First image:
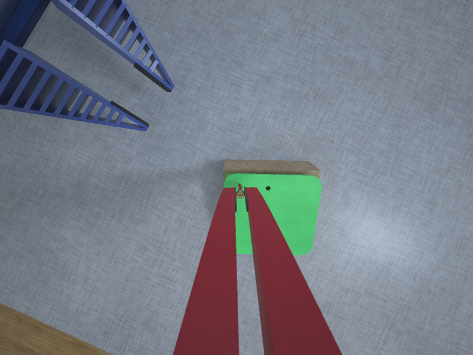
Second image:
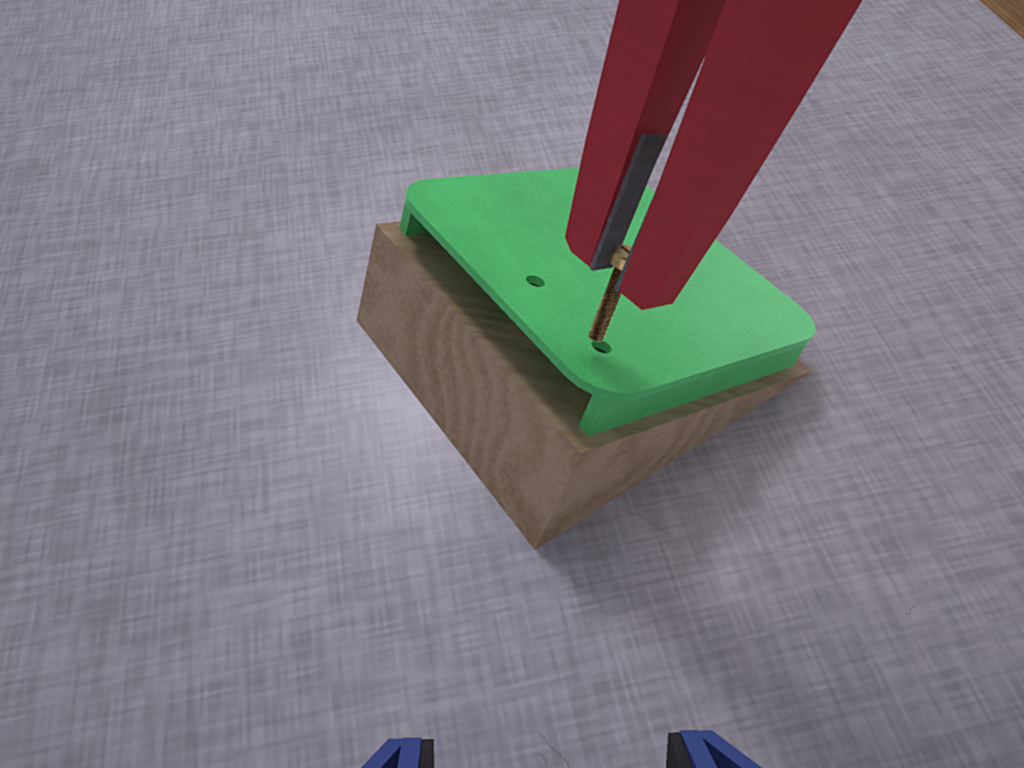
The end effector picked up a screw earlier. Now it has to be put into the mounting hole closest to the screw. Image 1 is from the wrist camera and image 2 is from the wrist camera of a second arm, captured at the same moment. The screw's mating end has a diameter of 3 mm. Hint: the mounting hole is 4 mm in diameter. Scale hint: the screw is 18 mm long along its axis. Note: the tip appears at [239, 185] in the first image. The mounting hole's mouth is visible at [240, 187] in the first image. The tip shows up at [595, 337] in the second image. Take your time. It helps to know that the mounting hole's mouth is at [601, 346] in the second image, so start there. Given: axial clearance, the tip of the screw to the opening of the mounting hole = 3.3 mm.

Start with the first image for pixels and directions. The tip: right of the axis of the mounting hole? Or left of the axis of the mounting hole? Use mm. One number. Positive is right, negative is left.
-0.4

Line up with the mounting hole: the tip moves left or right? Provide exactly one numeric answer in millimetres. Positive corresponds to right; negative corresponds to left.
0.4

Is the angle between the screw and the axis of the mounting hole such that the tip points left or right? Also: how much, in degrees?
Left, 2.0°

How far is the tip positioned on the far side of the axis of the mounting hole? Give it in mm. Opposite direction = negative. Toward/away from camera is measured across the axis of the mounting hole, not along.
-3.6

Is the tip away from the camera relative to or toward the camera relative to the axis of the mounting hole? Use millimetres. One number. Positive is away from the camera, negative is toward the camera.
-3.6
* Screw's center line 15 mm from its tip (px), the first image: [240, 193]
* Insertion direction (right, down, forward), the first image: [0.02, -0.33, 0.94]
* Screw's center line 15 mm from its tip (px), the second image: [622, 268]
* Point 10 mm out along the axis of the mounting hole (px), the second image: [620, 304]
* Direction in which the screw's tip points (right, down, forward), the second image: [-0.25, 0.76, 0.60]
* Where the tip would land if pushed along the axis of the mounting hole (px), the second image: [589, 351]
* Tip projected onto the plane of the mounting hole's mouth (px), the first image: [239, 183]
